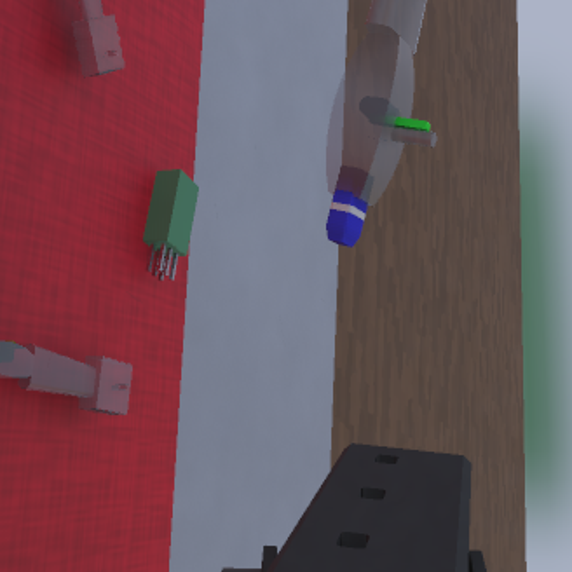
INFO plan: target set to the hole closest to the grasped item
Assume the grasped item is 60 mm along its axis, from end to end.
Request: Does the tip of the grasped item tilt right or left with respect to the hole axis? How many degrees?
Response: 10° left

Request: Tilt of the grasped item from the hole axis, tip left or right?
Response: left

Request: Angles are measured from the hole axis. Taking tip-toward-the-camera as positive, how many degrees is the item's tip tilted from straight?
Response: 7 degrees

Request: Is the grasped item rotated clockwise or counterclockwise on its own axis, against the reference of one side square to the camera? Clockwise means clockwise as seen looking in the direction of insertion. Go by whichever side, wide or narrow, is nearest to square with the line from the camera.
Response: clockwise

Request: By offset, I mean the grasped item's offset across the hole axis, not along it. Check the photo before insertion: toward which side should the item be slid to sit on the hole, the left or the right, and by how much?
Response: The right, 3.4 mm

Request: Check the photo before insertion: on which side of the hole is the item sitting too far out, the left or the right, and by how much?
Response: The left, 3.4 mm

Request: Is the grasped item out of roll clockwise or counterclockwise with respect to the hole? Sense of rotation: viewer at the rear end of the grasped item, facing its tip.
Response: clockwise

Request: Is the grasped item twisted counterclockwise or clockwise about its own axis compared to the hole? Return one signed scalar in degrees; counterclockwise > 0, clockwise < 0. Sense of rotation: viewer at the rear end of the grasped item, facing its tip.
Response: -15
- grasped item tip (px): (340, 243)
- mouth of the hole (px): (353, 540)
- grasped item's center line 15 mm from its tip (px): (374, 105)
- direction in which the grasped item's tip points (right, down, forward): [-0.24, 0.96, -0.14]
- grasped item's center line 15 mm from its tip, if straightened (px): (350, 98)
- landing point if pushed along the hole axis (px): (319, 538)
